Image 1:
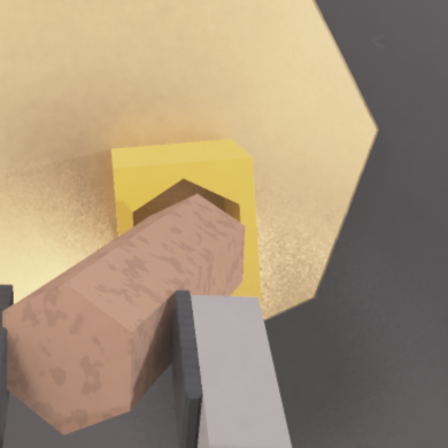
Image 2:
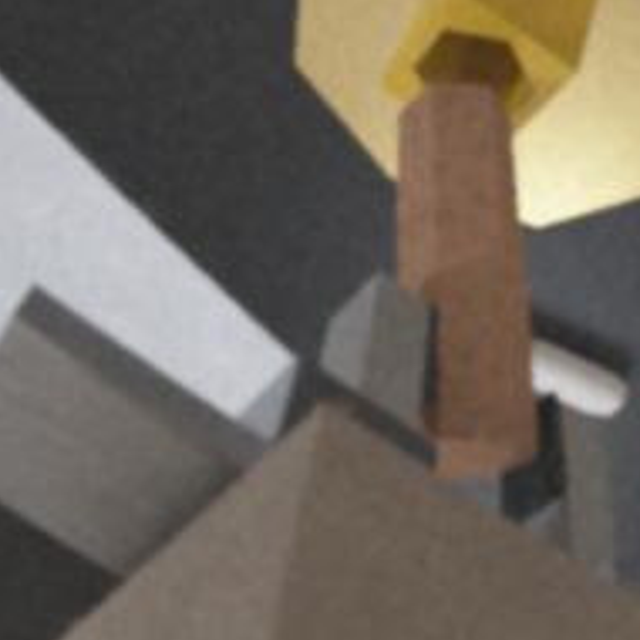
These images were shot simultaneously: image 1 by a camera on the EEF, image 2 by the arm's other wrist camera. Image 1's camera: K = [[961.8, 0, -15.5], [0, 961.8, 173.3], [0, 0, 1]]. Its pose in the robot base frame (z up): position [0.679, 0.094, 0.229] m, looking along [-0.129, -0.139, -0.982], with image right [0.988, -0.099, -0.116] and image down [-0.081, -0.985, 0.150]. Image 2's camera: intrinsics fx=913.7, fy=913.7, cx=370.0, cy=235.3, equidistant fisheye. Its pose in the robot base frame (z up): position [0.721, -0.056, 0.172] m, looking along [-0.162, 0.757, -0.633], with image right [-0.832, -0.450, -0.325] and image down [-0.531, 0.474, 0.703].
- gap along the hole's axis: 12 mm
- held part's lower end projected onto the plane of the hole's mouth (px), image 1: (189, 235)
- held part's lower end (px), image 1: (195, 248)
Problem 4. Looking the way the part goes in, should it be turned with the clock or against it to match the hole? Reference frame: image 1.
Against it
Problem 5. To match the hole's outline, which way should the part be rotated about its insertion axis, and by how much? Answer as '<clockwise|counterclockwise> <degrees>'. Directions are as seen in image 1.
counterclockwise 6
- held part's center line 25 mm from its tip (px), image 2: (460, 234)
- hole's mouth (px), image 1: (187, 238)
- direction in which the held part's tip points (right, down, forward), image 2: [0.01, -0.85, 0.53]
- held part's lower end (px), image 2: (454, 117)
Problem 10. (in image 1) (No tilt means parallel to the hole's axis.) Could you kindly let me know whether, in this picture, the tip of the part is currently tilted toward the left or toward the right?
The tip is tilted toward the right.
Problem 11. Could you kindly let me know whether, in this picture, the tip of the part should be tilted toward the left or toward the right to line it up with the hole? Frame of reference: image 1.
The tip should be tilted toward the left.
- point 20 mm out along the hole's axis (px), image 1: (197, 261)
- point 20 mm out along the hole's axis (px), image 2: (445, 146)
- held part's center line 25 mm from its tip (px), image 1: (155, 282)
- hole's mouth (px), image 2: (473, 79)
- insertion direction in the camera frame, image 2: [0.33, -0.70, 0.63]
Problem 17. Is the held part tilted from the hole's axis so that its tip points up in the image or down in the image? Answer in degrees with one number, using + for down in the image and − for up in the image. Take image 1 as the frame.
-2
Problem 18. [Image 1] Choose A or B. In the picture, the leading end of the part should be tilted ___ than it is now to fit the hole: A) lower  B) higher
A
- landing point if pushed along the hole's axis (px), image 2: (470, 80)
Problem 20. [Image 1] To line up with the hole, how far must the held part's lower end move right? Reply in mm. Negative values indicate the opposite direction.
0
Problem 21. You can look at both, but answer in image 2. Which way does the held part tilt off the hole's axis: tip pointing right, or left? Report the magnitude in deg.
left, 20 deg
